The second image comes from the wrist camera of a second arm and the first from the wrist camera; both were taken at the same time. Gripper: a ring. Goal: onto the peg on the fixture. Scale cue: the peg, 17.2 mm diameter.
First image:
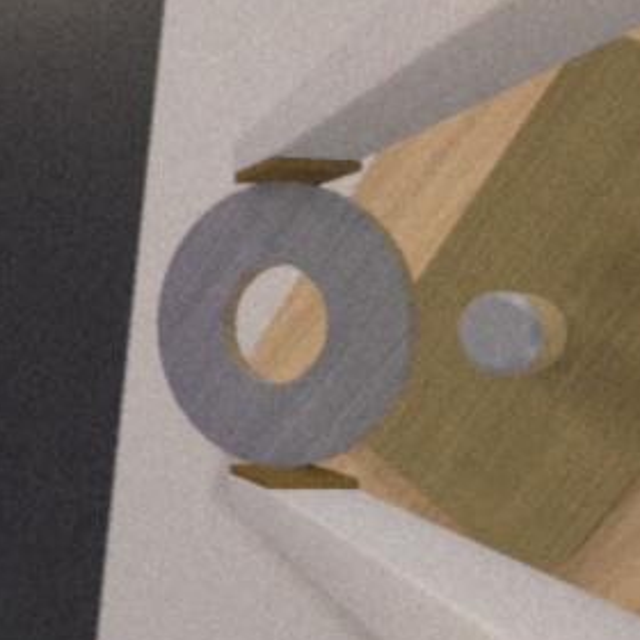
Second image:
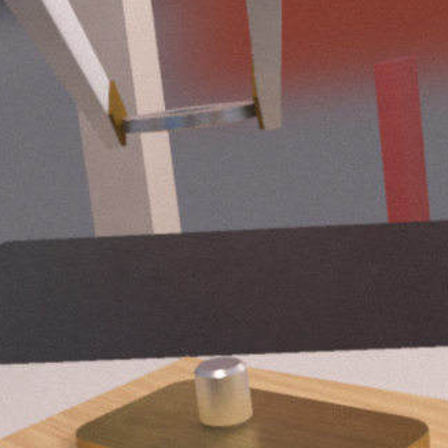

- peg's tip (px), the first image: (495, 332)
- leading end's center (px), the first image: (286, 324)
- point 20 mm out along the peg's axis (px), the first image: (458, 331)
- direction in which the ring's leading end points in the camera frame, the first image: [0.64, 0.04, 0.77]
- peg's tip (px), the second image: (219, 363)
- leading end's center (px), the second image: (191, 123)
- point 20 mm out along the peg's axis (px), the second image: (211, 303)
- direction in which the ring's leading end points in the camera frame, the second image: [0.13, 0.98, 0.17]
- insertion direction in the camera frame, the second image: [0.13, 0.98, 0.17]
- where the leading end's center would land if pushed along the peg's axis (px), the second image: (221, 359)
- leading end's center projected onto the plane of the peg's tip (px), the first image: (475, 332)
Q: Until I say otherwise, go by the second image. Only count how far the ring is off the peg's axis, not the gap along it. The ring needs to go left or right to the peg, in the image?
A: Left
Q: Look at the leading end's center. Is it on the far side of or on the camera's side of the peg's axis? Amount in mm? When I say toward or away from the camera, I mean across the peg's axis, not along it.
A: 4.0 mm to the far side
